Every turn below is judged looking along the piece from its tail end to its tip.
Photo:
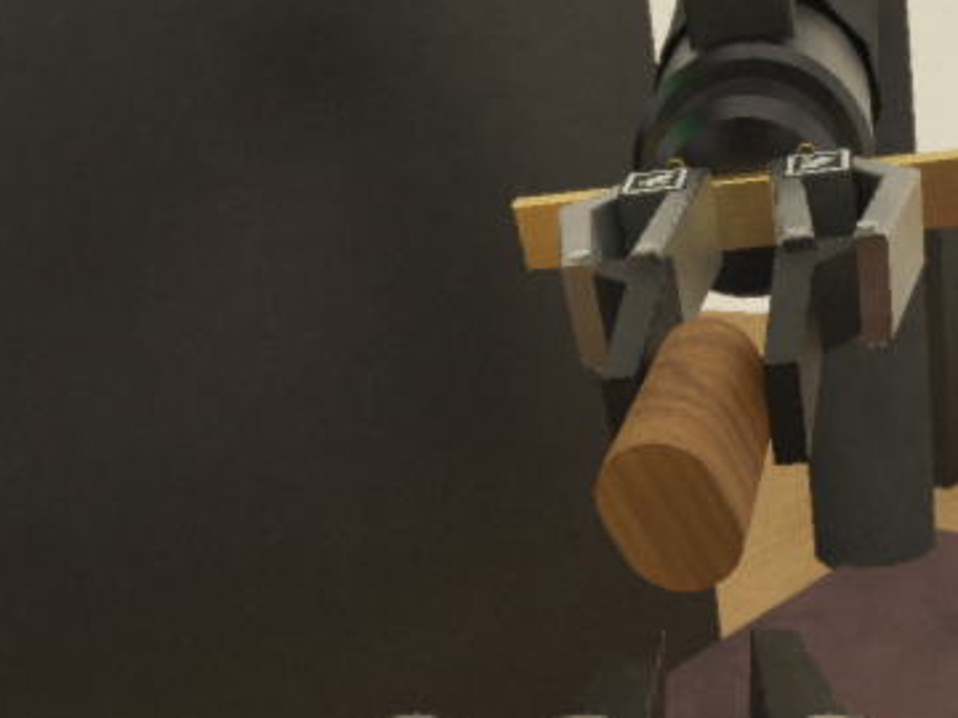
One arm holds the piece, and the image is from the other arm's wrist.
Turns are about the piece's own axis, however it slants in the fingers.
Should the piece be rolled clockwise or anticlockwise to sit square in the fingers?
anticlockwise
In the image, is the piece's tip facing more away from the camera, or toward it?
toward
